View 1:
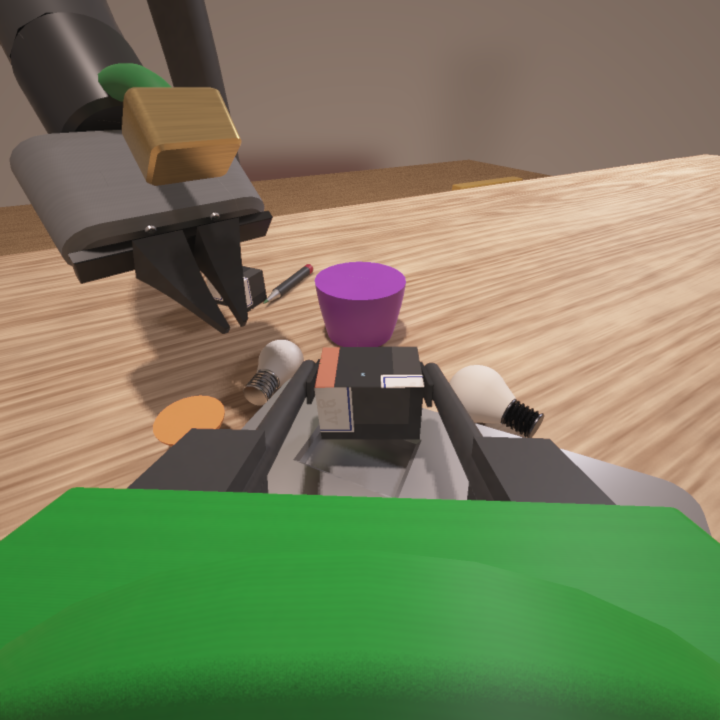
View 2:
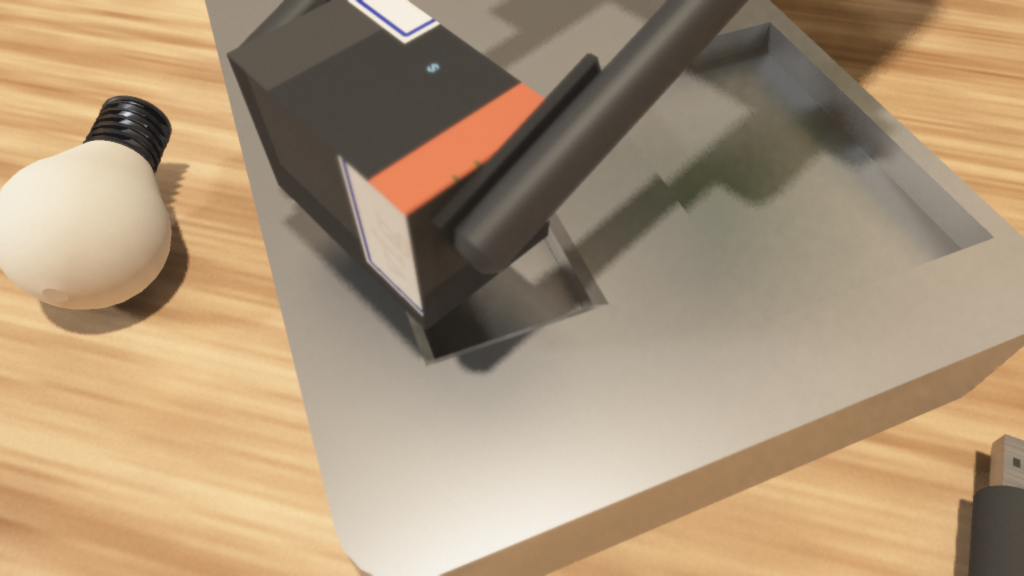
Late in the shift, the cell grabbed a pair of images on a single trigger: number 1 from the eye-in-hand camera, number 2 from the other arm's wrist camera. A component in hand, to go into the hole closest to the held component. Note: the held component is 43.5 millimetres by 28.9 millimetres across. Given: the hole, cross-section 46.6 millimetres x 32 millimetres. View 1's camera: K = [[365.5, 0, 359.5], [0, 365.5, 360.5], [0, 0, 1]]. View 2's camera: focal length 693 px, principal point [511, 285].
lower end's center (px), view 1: [370, 416]
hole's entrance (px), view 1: [359, 449]
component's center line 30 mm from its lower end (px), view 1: [369, 366]
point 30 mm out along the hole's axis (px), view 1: [359, 403]
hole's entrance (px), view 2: [473, 235]
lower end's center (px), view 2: [410, 210]
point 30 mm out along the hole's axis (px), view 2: [465, 120]
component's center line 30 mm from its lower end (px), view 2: [389, 82]
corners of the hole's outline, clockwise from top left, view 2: [366, 179], [504, 141], [594, 299], [433, 353]
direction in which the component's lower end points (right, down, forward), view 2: [-0.02, 0.55, 0.84]
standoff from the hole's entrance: 11.4 mm
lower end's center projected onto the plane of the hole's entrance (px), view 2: [417, 248]
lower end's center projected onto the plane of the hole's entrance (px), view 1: [370, 433]
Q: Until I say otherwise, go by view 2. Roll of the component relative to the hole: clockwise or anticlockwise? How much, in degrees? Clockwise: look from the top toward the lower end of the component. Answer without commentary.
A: anticlockwise, 22°
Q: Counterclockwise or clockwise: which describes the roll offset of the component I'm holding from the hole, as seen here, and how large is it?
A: Counterclockwise, 22°.
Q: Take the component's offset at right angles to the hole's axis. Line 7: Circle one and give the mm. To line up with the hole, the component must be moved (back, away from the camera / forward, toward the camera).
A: Back, away from the camera, 1.8 mm
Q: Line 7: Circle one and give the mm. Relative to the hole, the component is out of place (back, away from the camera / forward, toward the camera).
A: Forward, toward the camera, 1.8 mm
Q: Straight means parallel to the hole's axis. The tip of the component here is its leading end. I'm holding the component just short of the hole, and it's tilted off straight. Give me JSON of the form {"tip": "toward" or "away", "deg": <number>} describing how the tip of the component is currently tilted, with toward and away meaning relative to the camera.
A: {"tip": "away", "deg": 2}
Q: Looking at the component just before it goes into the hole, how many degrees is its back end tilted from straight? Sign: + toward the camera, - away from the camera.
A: +2°
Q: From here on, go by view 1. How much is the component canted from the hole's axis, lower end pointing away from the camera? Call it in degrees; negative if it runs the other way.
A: -1
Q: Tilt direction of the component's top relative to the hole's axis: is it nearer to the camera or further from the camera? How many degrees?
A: further, 1°
